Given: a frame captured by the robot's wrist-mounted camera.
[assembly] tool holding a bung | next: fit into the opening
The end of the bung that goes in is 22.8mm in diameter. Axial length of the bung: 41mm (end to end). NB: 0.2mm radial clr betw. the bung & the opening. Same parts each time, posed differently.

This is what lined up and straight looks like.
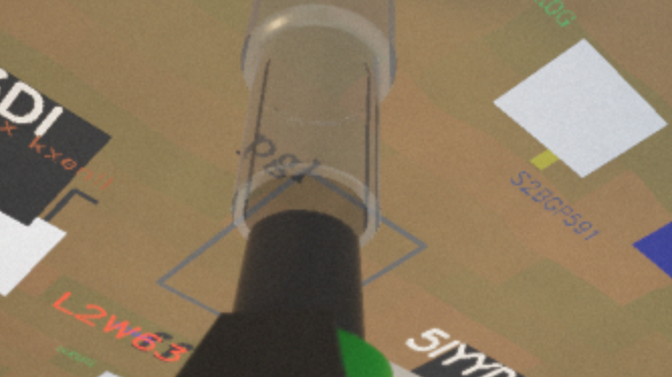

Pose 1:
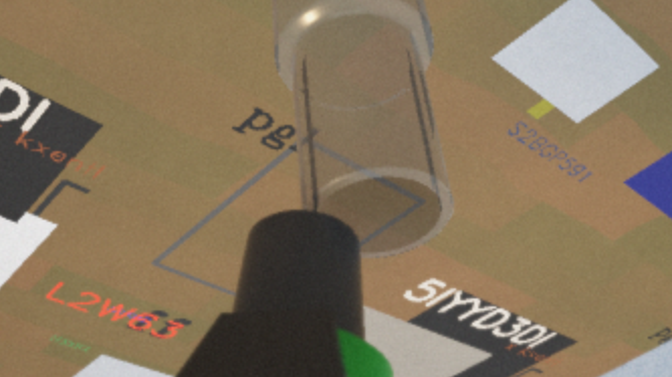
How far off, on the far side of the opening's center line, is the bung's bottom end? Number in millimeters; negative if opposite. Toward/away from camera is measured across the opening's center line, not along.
0.5

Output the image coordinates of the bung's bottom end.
(303, 247)

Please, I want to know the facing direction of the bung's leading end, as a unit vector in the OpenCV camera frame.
[0.00, -0.72, 0.69]

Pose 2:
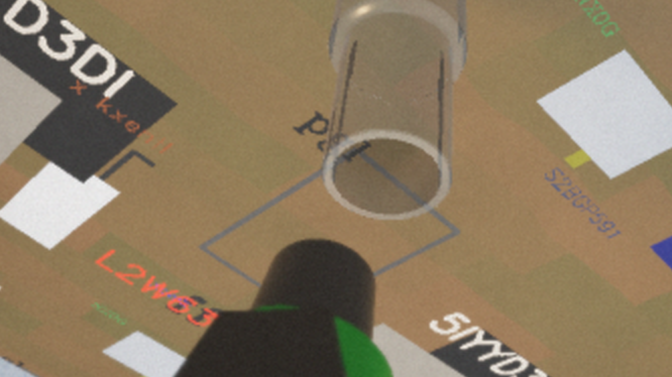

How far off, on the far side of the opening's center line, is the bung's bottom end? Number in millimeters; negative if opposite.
-0.9

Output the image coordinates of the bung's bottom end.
(321, 283)

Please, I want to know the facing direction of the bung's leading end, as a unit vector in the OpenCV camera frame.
[0.09, -0.49, 0.87]

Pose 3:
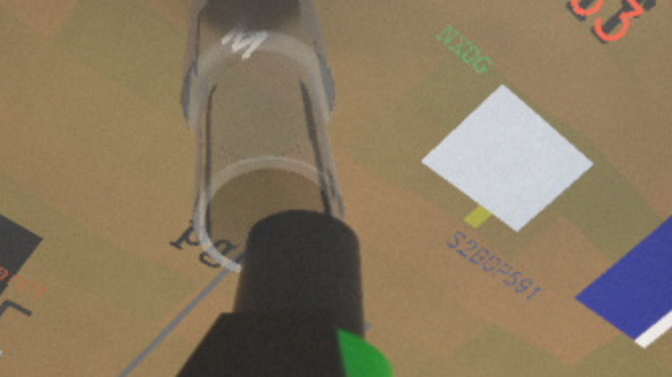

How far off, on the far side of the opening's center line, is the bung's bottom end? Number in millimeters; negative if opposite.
3.2

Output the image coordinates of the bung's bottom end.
(303, 247)

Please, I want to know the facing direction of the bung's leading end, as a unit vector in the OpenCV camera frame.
[0.00, -0.72, 0.69]
